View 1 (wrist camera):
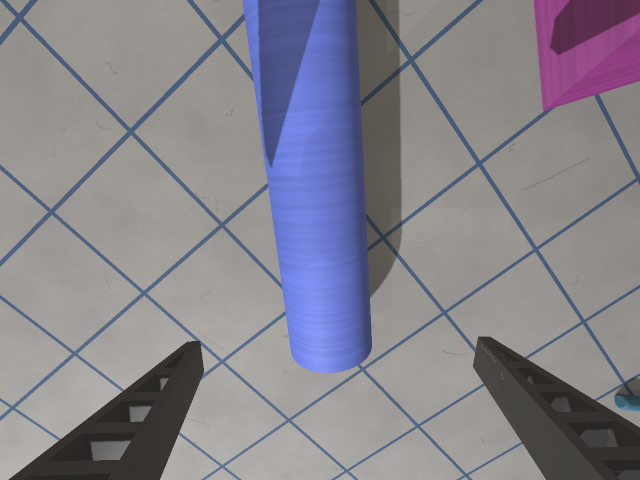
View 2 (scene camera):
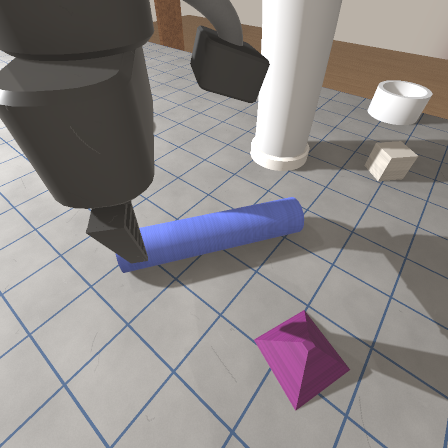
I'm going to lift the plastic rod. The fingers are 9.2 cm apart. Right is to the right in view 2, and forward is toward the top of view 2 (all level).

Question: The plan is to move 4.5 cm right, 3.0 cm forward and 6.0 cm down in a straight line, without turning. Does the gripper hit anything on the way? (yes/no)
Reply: no
